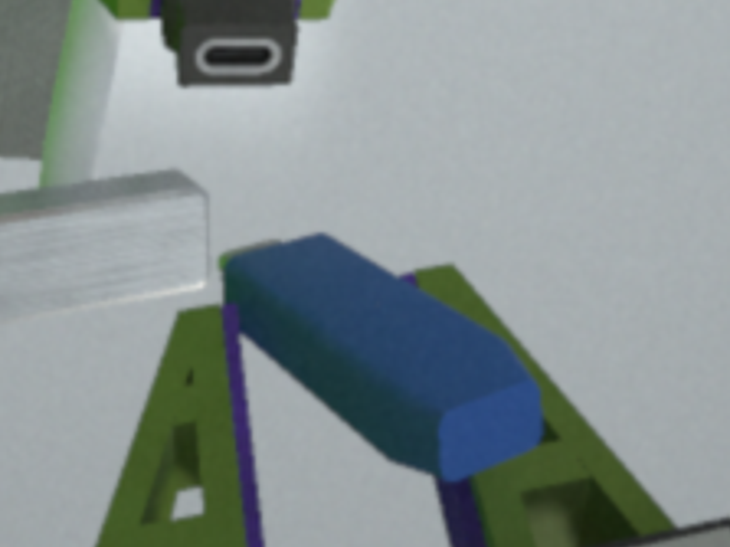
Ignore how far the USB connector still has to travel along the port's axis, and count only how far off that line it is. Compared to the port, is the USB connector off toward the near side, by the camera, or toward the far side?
Toward the far side, 11.8 mm.

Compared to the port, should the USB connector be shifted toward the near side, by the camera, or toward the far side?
Toward the near side, 11.8 mm.

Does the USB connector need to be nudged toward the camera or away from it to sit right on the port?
Toward it

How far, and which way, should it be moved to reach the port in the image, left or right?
2.7 mm right

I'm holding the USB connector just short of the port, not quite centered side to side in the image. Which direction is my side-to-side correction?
Rightward.

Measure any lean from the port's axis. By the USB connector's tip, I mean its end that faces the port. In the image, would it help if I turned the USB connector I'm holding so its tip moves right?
Yes

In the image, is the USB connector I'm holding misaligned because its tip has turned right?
No

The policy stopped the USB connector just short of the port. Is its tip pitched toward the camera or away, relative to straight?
Its tip is pitched away from the camera.

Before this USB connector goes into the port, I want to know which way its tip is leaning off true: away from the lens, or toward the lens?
Away from the lens
